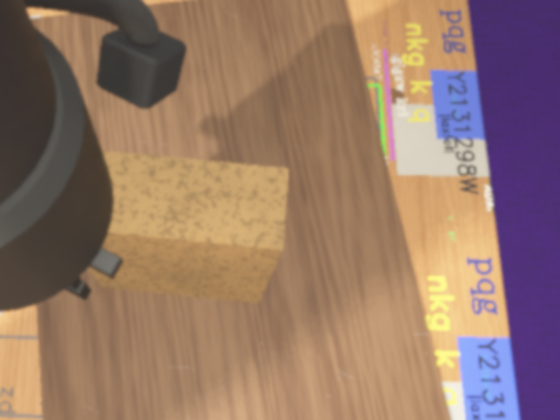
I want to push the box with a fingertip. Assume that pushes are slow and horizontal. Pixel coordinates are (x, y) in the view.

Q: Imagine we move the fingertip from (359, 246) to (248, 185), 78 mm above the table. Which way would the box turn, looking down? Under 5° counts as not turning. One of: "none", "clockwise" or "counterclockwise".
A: counterclockwise
